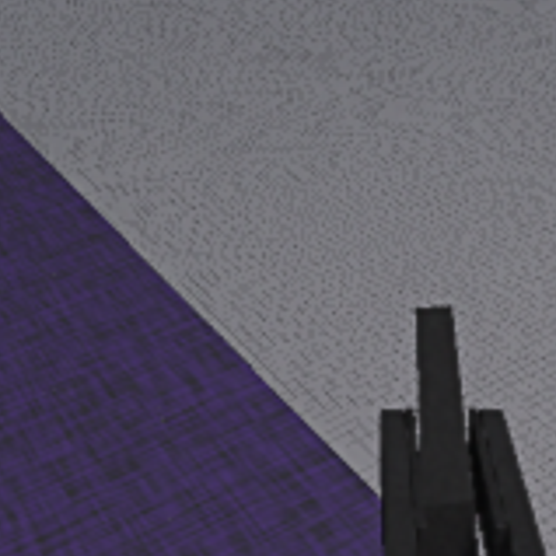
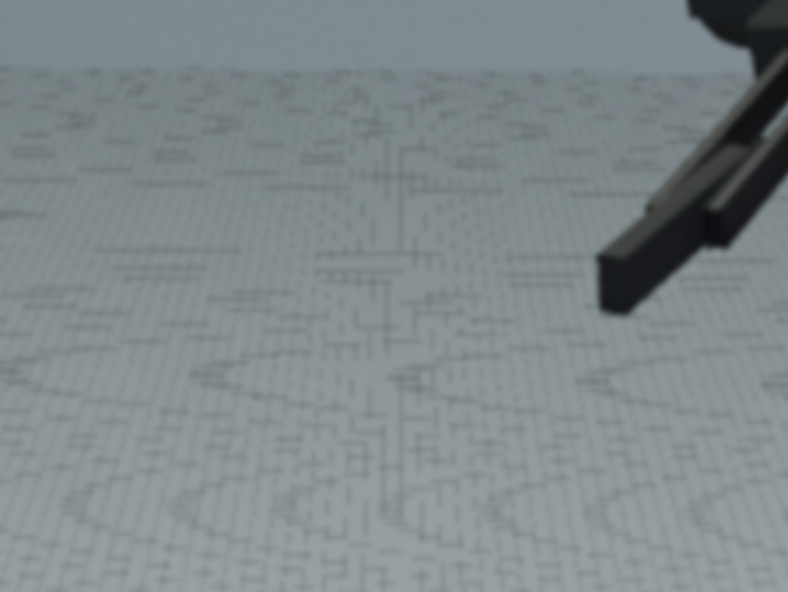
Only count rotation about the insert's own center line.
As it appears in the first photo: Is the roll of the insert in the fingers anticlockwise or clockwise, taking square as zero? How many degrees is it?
Anticlockwise, 7 degrees
